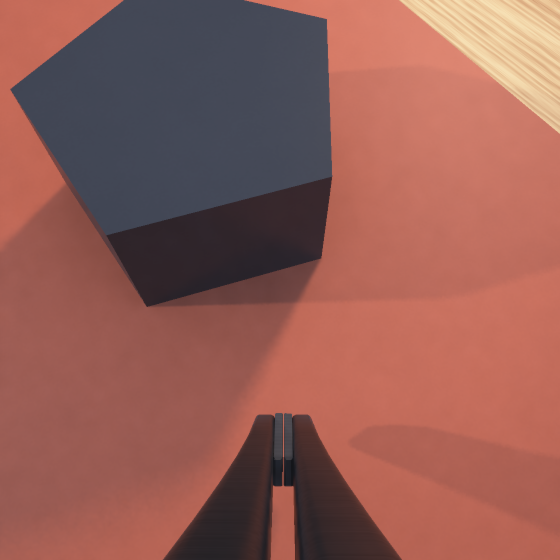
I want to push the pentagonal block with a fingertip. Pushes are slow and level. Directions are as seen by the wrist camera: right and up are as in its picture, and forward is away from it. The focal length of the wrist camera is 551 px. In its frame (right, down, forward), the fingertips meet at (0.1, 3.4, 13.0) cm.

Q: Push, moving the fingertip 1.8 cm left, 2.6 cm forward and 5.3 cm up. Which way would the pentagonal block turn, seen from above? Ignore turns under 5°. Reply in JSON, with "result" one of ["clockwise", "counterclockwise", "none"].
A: {"result": "none"}

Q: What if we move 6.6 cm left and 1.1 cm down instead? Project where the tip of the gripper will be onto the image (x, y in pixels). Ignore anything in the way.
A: (3, 472)
